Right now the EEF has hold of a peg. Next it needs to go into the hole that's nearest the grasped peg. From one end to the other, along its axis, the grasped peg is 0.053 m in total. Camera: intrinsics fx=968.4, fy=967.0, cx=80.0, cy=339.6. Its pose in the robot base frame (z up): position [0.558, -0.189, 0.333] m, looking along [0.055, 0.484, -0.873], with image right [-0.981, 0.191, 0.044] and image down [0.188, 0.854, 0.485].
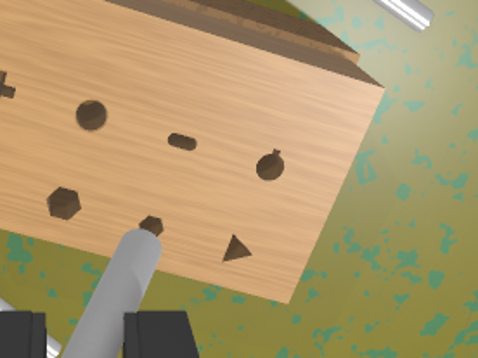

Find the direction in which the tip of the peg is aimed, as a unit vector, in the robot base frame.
[-0.33, -0.04, -0.94]
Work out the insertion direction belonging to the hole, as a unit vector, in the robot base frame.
[0.00, 0.00, -1.00]
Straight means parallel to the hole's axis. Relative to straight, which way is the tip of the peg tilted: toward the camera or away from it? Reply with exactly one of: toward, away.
toward
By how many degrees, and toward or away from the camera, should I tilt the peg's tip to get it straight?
2 degrees, away from the camera.
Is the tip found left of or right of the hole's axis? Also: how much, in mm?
4.6 mm right
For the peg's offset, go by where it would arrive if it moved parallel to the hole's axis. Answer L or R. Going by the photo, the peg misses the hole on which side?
R
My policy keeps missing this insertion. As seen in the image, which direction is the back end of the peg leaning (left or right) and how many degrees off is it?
Left, 19 degrees
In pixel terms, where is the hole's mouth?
(91, 115)
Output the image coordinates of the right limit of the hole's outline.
(106, 112)
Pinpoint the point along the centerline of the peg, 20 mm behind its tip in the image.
(115, 302)
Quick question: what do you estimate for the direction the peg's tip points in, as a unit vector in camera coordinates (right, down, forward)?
[0.27, -0.55, 0.79]
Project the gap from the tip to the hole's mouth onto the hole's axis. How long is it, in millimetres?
90.6 mm
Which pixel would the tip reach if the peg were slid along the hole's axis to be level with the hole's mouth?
(108, 111)
